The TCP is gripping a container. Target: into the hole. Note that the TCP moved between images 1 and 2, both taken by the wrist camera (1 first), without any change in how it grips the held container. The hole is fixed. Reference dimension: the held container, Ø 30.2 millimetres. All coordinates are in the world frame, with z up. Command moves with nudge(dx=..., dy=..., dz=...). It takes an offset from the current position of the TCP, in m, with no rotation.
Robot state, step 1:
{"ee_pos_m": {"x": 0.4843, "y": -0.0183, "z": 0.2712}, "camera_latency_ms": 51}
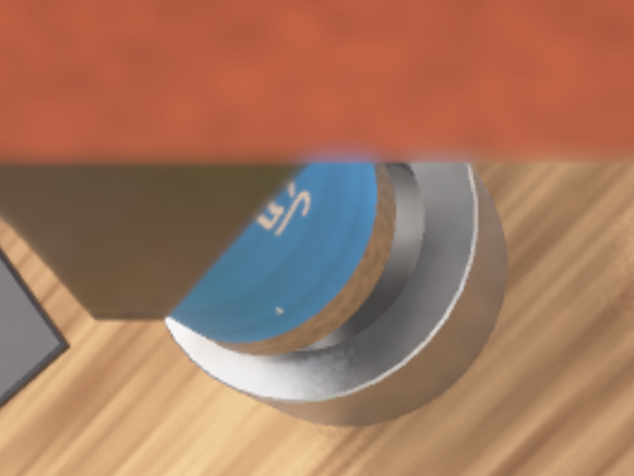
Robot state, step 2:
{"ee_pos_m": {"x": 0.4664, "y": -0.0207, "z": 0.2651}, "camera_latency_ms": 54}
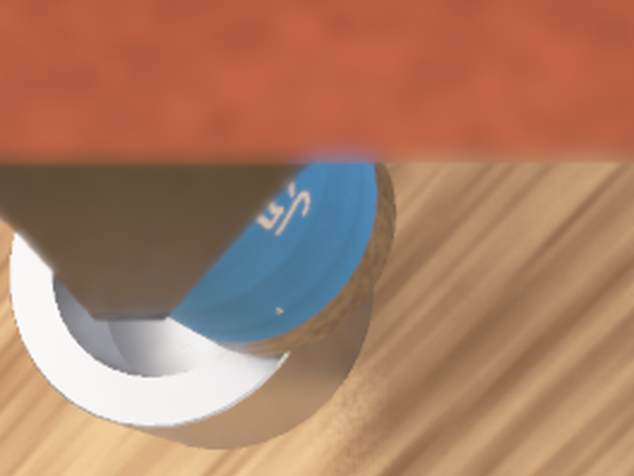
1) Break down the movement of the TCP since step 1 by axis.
{"x": -0.0179, "y": -0.0024, "z": -0.0061}

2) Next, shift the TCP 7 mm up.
nudge(dx=0.0000, dy=0.0000, dz=0.0070)

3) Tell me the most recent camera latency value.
54 ms
